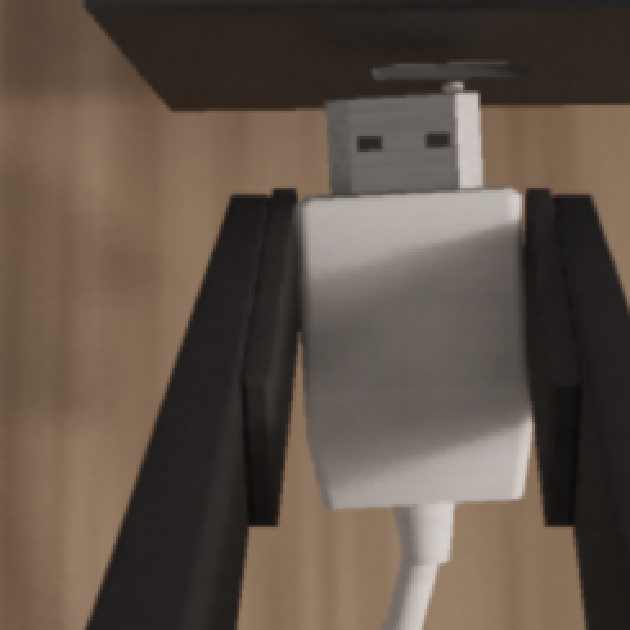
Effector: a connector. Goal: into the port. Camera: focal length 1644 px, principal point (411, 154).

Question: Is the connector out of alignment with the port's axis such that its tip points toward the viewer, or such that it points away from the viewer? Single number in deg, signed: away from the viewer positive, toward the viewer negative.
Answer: -13.6

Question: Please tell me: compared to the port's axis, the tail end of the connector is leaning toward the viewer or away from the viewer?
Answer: Away

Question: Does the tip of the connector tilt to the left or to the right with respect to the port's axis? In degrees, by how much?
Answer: 2.9° left

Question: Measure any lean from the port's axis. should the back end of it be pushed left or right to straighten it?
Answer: left

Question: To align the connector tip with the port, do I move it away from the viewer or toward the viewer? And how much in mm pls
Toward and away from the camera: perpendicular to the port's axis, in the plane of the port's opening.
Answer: 3 mm away

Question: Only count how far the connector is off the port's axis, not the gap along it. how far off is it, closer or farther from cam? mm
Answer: closer, 3 mm
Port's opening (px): (450, 70)
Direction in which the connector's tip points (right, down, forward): [-0.05, -1.00, -0.02]
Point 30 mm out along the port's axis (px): (452, 393)
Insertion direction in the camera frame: [0.00, -0.98, 0.22]
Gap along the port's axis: 3 mm
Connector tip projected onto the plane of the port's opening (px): (401, 63)
